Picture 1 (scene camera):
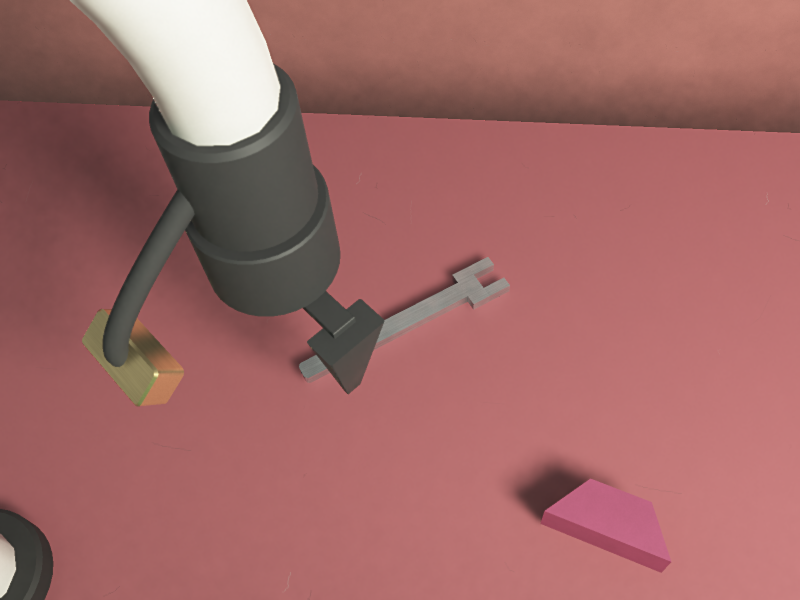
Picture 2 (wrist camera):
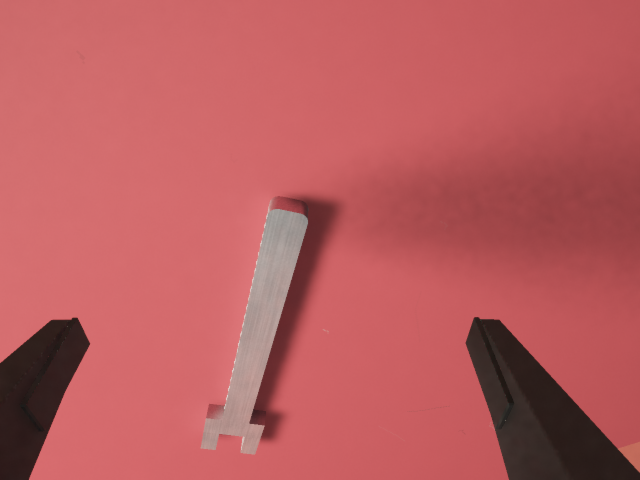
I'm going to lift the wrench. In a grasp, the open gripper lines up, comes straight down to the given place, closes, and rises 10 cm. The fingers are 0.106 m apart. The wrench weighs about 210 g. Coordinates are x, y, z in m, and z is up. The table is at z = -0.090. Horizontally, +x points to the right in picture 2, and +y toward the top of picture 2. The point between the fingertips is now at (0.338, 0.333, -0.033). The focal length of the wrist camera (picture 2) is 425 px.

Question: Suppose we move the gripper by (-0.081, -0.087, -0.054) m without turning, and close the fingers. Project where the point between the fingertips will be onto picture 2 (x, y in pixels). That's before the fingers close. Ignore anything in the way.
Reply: (133, 363)

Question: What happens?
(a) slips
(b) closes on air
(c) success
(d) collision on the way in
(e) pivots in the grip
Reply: d
